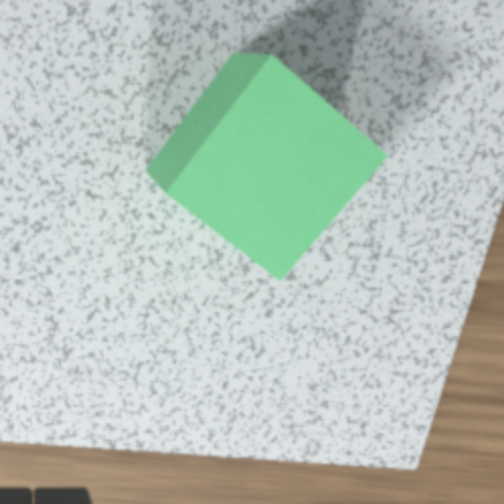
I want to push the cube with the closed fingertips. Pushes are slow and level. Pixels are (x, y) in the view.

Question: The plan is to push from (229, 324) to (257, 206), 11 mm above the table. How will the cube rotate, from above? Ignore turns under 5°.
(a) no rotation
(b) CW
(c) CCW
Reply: c
